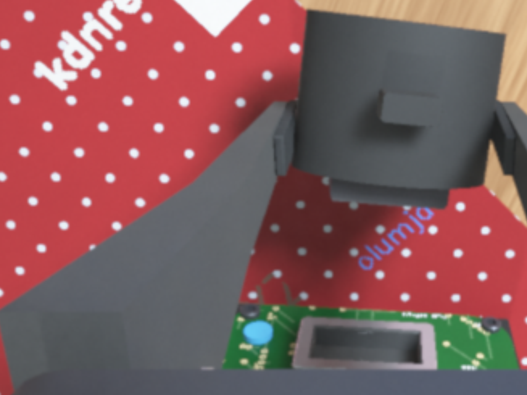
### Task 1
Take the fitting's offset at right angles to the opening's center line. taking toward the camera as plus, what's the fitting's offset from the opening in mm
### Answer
+1.5 mm
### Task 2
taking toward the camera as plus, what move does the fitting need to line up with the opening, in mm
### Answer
-1.5 mm
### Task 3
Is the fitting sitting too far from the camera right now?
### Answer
No
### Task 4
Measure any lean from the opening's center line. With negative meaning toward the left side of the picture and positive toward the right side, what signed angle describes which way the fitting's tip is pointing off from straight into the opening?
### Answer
-3°
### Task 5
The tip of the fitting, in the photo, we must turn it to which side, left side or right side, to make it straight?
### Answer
right
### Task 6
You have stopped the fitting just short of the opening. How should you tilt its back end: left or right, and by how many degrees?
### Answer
Left, 3°
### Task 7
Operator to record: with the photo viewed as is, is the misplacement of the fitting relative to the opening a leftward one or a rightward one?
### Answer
Rightward
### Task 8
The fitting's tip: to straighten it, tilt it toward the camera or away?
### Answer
Away, by 11°.
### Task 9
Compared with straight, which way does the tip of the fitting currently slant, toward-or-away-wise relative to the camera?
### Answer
Toward the camera
